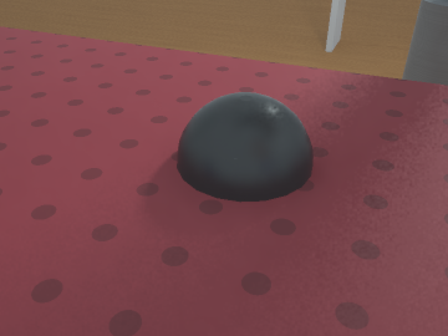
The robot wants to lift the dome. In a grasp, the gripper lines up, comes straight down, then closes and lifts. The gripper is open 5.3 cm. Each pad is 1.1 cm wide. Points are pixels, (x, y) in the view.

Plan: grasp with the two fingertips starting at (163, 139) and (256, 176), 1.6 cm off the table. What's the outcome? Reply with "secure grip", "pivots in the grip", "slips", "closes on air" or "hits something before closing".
slips
